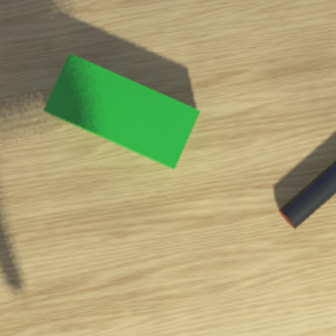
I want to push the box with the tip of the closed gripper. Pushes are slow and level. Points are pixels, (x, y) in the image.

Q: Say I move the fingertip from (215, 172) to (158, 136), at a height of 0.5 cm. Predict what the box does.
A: It slides along with almost no turn.
